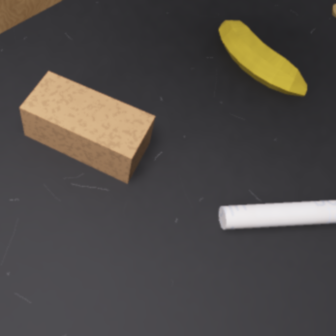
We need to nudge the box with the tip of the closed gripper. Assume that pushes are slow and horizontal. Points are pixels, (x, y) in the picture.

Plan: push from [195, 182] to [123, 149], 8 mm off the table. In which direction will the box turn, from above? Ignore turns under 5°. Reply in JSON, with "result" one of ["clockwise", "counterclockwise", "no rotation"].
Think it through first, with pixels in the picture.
In the picture, it goes mostly left.
The center of mass is at [87, 126]. Projected to the push's height, it's at [87, 133].
The push's line passes through the center of mass.
Pushing left, through the center of mass, slides it with almost no turn.
Answer: {"result": "no rotation"}
